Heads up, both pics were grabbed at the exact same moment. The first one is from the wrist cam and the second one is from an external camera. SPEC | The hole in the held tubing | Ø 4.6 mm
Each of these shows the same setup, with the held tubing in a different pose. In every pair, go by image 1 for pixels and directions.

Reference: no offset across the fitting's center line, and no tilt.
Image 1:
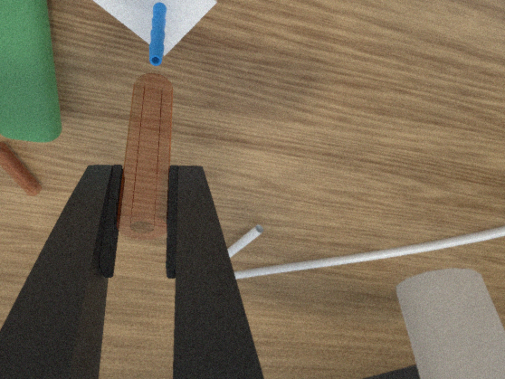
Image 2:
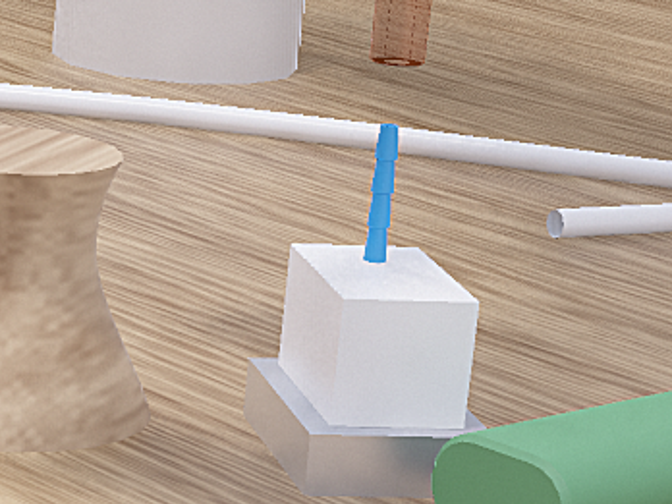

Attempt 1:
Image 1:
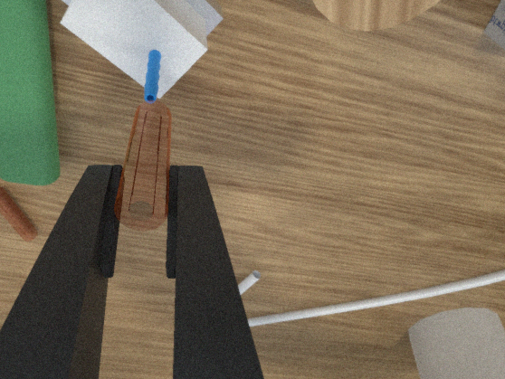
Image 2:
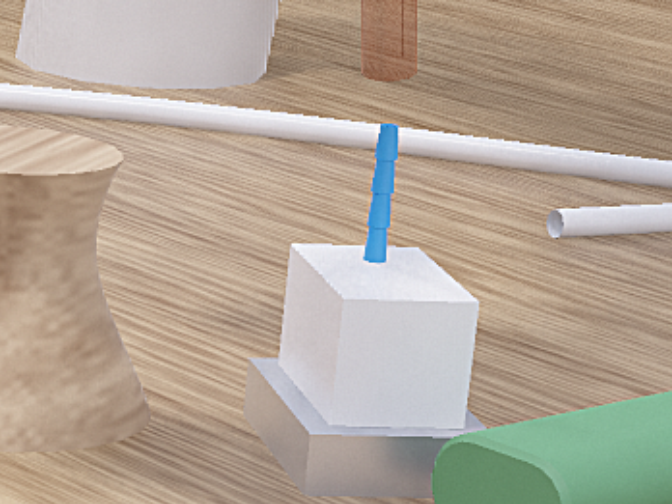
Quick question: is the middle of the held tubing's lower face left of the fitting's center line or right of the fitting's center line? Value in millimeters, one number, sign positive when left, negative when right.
-1.3

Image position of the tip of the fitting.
[150, 98]

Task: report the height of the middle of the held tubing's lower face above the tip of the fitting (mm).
9.1 mm

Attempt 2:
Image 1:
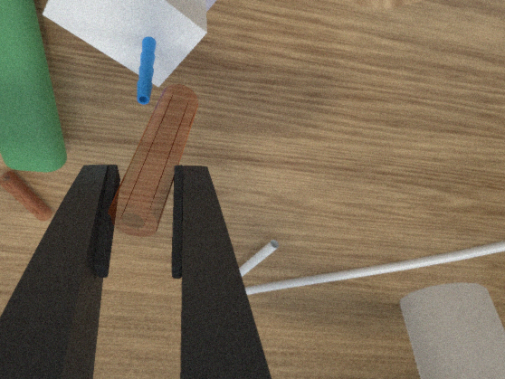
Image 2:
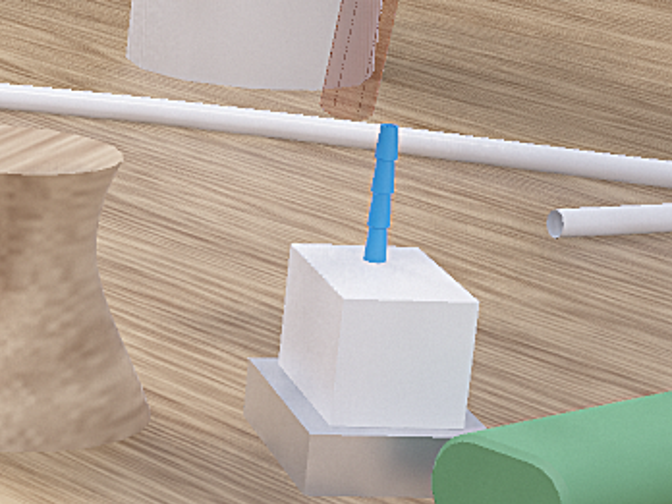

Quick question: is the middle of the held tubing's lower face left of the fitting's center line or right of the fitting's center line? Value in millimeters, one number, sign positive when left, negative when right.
-9.3

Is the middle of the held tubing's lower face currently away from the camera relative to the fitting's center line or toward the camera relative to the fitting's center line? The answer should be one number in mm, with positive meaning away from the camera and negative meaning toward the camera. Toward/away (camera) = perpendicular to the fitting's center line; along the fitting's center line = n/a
-1.6

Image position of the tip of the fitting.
[143, 99]

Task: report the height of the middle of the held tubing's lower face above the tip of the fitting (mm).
1.2 mm

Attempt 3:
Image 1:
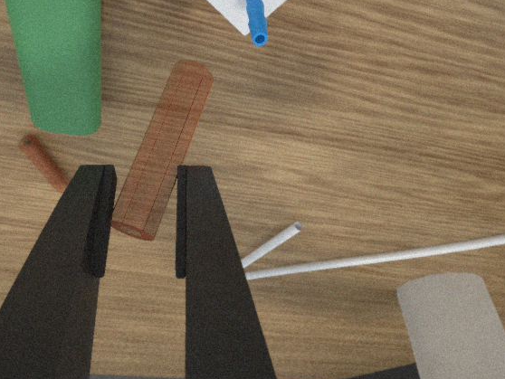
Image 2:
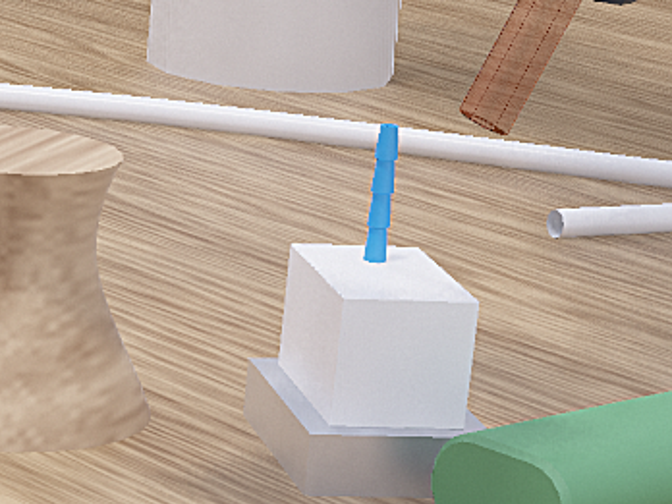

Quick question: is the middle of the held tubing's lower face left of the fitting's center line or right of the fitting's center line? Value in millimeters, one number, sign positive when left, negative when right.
15.4

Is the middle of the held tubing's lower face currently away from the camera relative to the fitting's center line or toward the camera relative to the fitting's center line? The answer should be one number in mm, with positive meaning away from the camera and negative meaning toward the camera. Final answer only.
5.4

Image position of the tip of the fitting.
[259, 39]

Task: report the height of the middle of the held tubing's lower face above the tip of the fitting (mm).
2.1 mm
